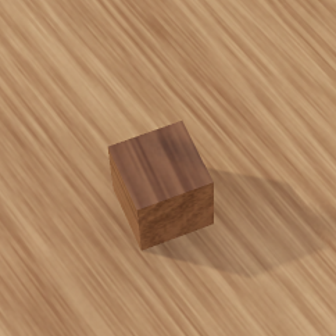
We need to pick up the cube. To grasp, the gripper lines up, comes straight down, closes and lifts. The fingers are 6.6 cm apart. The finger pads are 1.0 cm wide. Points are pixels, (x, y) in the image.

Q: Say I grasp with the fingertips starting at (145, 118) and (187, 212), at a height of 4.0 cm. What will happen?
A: It's held firmly, and lifts cleanly.
